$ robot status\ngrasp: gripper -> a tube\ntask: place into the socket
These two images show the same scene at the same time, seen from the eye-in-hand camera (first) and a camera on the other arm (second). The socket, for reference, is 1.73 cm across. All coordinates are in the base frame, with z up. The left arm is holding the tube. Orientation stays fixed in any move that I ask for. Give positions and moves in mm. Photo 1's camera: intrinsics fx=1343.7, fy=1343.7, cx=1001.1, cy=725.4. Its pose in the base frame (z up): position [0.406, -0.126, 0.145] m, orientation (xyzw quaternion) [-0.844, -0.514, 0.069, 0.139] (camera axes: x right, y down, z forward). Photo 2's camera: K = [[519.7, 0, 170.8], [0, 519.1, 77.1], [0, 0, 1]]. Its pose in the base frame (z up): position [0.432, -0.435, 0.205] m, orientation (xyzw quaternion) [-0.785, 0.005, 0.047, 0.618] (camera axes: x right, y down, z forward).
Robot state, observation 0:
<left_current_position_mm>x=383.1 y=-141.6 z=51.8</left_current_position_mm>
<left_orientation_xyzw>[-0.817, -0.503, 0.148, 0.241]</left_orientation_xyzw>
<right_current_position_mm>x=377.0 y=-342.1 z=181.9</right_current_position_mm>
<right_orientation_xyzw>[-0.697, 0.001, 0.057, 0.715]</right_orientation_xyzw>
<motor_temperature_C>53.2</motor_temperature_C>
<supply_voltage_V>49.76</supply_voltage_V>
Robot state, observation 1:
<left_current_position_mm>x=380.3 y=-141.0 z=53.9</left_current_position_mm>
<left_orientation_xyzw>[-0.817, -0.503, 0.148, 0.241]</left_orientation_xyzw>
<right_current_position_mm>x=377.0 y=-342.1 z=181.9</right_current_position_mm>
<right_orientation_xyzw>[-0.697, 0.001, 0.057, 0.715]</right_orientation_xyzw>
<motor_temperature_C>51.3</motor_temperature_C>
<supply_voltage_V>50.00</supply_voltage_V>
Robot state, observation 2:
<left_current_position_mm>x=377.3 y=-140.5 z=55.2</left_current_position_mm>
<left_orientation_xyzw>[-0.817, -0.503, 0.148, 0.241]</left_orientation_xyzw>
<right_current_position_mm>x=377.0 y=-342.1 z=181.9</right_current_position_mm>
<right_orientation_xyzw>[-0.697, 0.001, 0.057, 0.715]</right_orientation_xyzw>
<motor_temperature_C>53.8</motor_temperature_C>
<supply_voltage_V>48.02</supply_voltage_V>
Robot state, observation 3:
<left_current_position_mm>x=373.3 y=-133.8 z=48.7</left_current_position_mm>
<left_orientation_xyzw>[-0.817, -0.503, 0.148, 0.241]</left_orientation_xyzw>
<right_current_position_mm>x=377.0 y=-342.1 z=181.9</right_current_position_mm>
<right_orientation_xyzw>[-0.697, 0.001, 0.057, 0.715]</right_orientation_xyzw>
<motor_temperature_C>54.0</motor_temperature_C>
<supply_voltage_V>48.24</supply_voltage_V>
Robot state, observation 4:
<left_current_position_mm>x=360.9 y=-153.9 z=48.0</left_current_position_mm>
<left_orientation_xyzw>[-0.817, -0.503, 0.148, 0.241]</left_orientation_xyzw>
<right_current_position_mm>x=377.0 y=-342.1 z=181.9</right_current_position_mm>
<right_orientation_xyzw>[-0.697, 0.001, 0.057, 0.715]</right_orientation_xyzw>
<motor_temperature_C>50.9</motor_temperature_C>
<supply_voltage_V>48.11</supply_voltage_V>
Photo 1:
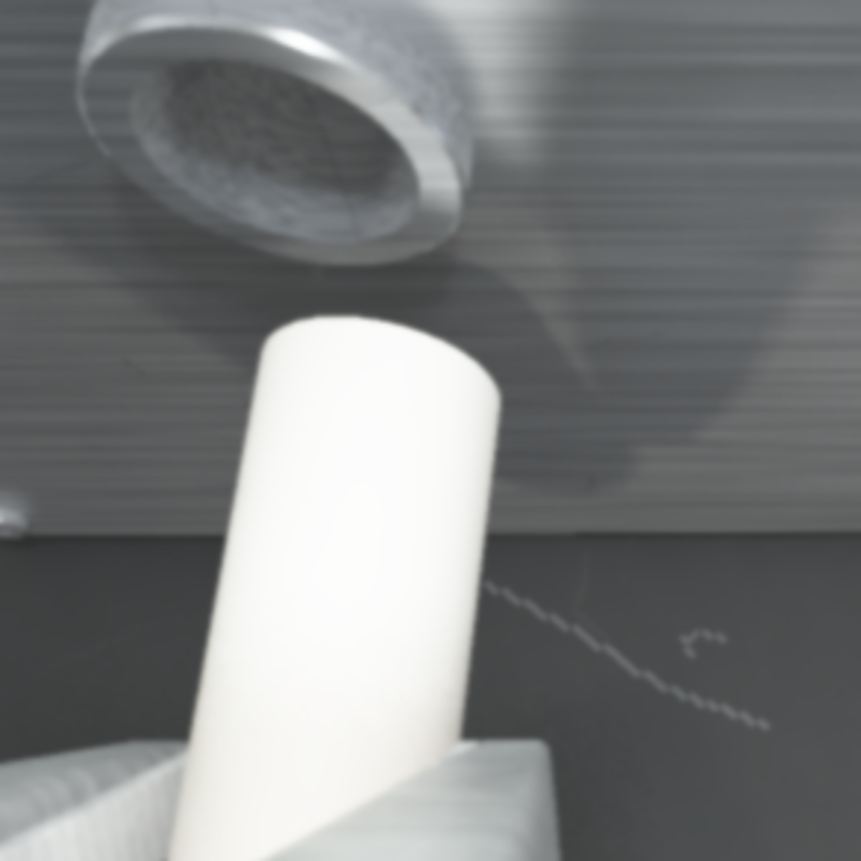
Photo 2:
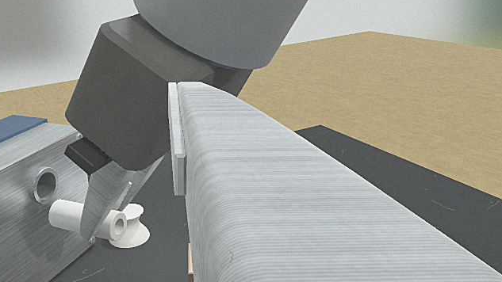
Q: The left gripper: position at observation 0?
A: x=383.1 y=-141.6 z=51.8
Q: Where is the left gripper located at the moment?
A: x=360.9 y=-153.9 z=48.0
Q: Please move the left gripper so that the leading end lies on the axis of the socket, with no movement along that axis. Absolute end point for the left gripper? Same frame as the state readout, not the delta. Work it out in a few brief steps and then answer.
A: Now at x=360.9 y=-153.9 z=48.0
Move by x=-0.2 y=-0.3 z=17.8
x: 360.9 - 0.2 = 360.7
y: -153.9 - 0.3 = -154.2
z: 48.0 + 17.8 = 65.8
Final answer: x=360.7 y=-154.2 z=65.8
